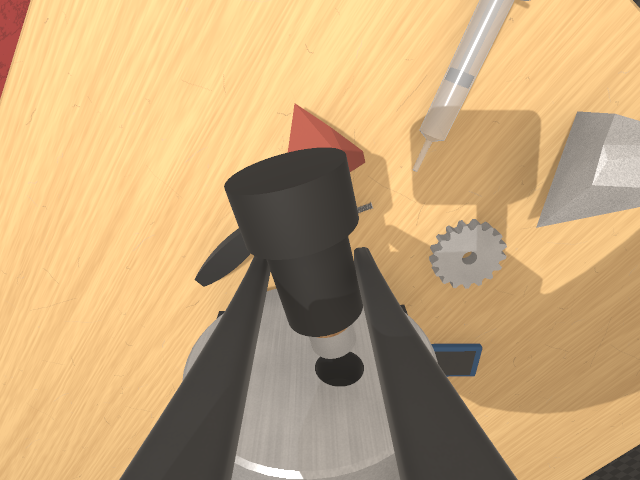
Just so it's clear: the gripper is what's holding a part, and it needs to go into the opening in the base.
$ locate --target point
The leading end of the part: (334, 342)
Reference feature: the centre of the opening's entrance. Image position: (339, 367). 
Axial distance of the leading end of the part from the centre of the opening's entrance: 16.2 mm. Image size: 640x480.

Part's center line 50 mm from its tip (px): (309, 255)
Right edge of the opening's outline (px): (362, 367)
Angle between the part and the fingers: 88°
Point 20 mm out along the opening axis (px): (339, 336)
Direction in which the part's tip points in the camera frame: [0.23, 0.86, 0.46]
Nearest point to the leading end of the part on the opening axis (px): (339, 342)
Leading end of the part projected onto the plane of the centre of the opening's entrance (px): (334, 367)

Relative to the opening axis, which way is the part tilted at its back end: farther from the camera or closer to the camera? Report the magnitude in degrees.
Closer, 1°

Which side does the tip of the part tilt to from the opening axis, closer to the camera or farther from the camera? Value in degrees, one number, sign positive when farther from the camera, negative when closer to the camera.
1

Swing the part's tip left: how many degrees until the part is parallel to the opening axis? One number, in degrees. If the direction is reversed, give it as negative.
12

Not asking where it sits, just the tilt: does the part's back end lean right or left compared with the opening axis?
Left
